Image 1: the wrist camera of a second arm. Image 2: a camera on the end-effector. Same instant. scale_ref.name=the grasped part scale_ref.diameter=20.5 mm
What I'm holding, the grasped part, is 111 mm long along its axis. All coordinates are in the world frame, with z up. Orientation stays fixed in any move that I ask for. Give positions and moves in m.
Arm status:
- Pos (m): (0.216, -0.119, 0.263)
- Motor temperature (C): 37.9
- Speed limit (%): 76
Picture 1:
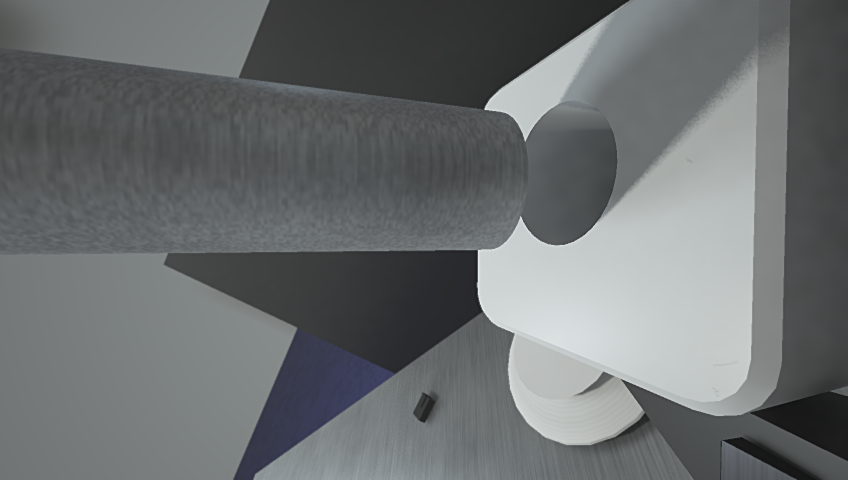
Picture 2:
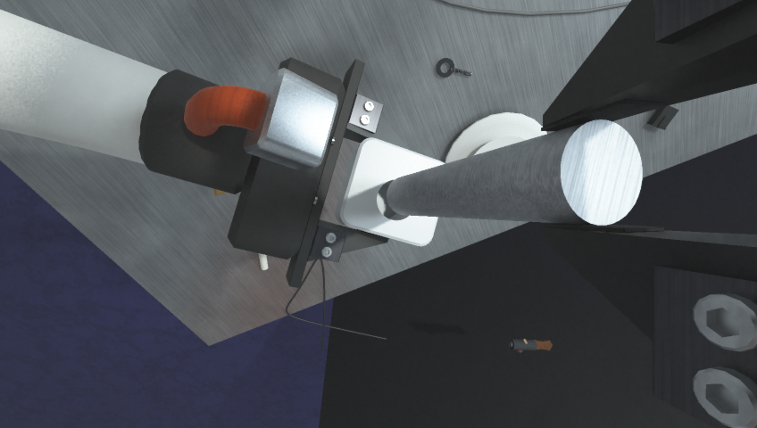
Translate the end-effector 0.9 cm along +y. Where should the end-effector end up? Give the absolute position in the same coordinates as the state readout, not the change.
(0.216, -0.110, 0.263)
